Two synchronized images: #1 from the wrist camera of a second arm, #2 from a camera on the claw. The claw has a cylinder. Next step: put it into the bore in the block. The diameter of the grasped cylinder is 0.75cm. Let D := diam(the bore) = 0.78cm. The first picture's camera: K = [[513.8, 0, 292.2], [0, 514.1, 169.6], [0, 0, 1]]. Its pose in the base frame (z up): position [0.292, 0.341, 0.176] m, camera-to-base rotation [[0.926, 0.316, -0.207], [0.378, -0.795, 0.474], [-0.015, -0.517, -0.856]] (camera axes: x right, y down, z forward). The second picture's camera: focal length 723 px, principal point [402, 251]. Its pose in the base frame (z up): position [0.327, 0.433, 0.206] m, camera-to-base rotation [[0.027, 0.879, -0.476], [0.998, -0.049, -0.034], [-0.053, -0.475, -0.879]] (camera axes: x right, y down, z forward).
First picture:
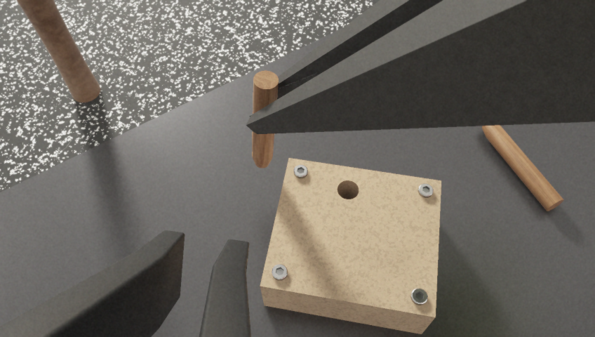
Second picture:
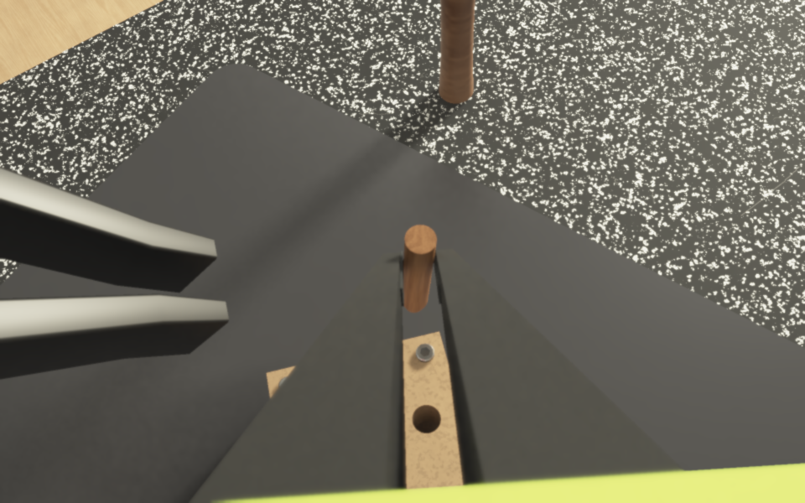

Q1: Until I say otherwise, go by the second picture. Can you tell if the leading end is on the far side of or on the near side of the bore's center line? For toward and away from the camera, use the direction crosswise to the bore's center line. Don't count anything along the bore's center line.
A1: far side

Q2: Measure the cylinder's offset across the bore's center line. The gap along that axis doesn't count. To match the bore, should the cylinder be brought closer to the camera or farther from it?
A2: Closer
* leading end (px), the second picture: [413, 304]
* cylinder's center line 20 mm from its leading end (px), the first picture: [263, 128]
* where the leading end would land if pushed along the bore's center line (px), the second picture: [414, 307]
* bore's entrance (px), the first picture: [348, 189]
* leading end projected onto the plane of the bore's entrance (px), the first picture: [262, 165]
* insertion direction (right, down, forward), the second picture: [0.05, 0.47, 0.88]
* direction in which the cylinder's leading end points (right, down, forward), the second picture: [-0.02, 0.42, 0.91]
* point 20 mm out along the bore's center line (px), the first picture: [352, 160]

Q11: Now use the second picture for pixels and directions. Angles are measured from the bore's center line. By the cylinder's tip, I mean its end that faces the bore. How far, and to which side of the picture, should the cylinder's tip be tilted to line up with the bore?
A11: 4° to the right

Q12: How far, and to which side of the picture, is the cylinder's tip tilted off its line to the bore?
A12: 4° to the left
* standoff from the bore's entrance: 2.5 mm

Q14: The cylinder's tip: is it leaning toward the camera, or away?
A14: away

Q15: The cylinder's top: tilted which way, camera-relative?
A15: Toward the camera.
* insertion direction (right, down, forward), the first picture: [0.01, 0.52, 0.86]
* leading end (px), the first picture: [262, 162]
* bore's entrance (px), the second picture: [426, 419]
